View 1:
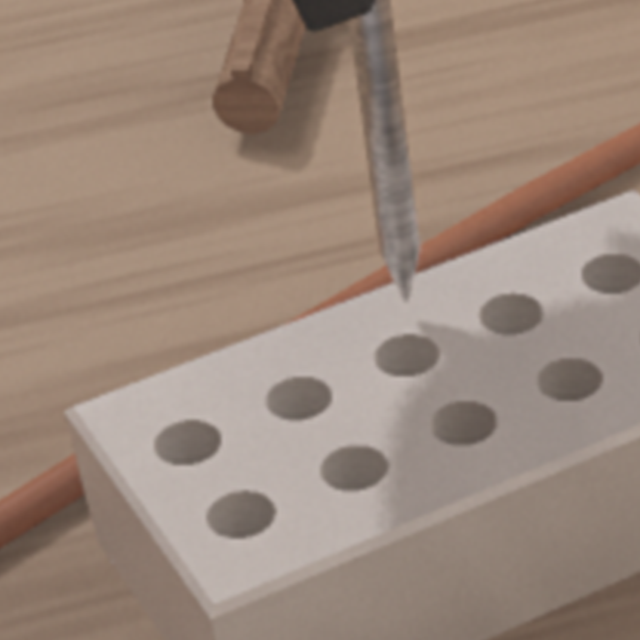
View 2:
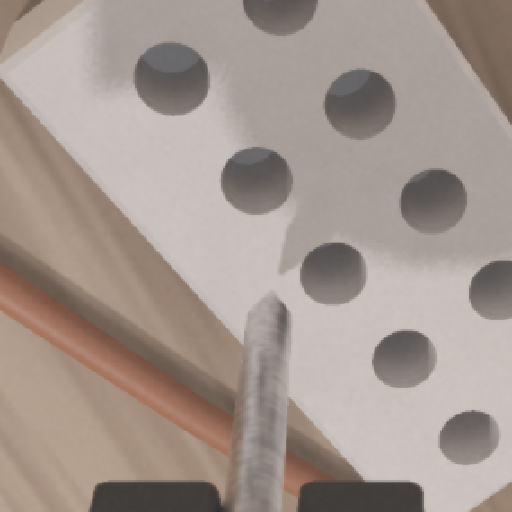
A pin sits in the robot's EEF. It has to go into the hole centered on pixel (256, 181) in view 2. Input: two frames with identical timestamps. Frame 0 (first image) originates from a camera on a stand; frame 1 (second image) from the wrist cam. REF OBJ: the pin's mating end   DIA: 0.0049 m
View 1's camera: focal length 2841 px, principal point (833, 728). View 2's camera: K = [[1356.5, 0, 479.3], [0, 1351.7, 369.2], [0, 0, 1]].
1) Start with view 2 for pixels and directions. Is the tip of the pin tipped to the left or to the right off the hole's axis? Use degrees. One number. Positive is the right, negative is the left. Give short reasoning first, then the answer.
Tip at (272, 292)
30 mm back along its center line: (259, 428)
If it were straight, that would be at (297, 419)
The difference has a component of 38.6 px to the left
At about 11.04 px/mm, that's 38.6 / 11.04 = 3.5 mm
Its rear end leans asin(3.5 / 30) = 7° that way, so its tip points to the right
Final answer: 7

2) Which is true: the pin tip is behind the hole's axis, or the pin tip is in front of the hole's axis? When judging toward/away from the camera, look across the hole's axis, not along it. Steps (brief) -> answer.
View 2: tip at (272, 292), hole at (256, 181)
View 1: tip at (406, 299), hole at (511, 313)
Let g be the gap along the axis, d the offset away from view 2's camera, and s the offset to the right in view 2
s ≈ -0.8 mm
In view 2 it looks 12.4 mm out along the axis: 0.32 g + 0.95 d + 0.01 s = 12.4
In view 1 it looks 2.6 mm out along the axis: 0.77 g + 0.02 d - 0.64 s = 2.6
Solving: g = 2.4 mm, d = 12.3 mm
Final answer: behind

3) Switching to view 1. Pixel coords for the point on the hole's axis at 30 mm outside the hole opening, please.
(491, 107)

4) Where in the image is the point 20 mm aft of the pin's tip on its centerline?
(387, 152)

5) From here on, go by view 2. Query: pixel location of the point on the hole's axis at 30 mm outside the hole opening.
(279, 287)

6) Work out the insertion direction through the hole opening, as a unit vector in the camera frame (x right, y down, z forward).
[-0.21, -0.44, 0.87]

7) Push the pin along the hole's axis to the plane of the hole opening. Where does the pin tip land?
(270, 284)

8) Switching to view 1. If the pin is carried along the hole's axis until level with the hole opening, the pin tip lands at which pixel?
(408, 315)
